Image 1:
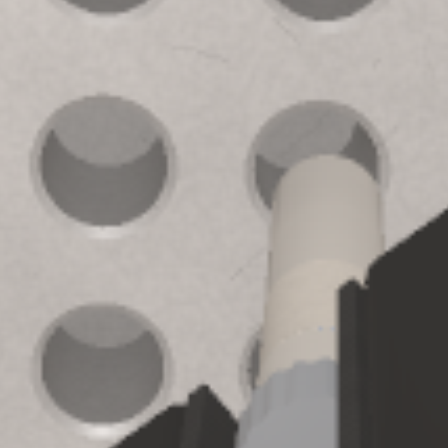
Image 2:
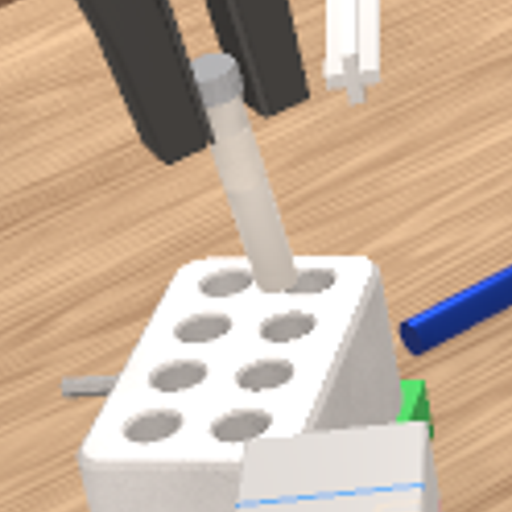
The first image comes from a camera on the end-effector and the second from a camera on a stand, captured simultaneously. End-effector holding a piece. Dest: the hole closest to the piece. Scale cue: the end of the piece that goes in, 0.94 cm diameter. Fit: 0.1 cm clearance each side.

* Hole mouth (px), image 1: [317, 172]
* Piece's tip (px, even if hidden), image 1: [327, 204]
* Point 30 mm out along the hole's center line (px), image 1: [347, 267]
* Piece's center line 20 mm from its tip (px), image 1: [326, 288]
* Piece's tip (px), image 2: [278, 282]
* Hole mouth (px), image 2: [287, 326]
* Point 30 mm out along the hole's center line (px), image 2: [263, 205]
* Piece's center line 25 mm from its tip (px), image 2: [246, 185]
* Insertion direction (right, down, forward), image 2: [0.13, 0.83, 0.54]
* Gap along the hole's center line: 11.0 mm
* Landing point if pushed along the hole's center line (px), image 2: [287, 326]
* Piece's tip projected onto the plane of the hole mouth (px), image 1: [317, 172]
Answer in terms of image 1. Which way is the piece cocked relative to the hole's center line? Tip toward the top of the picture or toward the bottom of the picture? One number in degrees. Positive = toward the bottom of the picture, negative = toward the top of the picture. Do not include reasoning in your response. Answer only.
-4
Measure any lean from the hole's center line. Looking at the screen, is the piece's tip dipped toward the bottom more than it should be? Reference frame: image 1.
No
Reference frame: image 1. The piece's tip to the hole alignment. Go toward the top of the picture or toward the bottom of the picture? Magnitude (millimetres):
0.0 mm
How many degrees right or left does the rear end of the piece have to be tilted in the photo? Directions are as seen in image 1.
5° right.
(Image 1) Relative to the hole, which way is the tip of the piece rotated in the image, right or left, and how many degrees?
Right, 5 degrees
